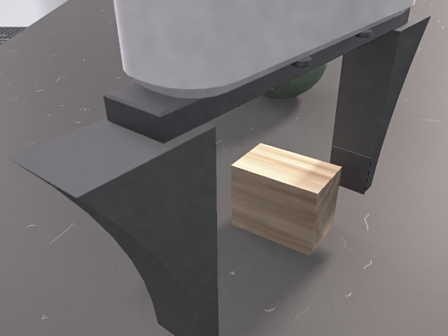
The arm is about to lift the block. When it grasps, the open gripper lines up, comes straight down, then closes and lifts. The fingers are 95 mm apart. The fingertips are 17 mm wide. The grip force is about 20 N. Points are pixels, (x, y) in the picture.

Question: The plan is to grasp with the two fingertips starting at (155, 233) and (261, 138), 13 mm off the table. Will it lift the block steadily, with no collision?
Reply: No.
